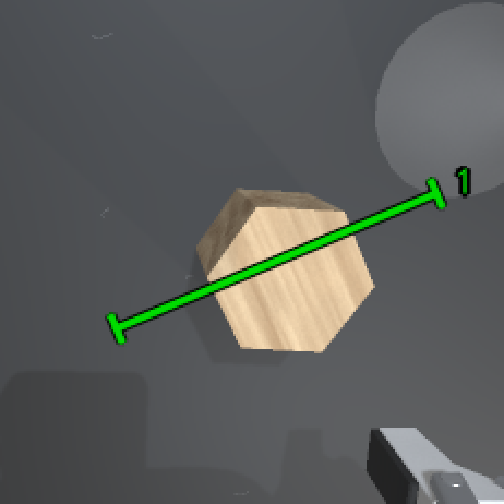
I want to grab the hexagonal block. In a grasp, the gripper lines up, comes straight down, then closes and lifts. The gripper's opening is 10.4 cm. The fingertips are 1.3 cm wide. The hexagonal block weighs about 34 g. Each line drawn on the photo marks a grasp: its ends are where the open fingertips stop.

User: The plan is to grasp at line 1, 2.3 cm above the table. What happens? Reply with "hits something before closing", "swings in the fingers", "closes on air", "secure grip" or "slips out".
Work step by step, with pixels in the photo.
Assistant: Open fingertips: (116, 328) and (436, 193)
Way in: clear.
The fingers overlap it by 1.7 cm from their tips.
Width at the pads: 4.0 cm
Once gripped, the pads press on it head-on.
Weight: about 34 g
Center of mass: (276, 265), 0.2 cm horizontally from the middle of where it's gripped
The pads can hold that.
Answer: secure grip
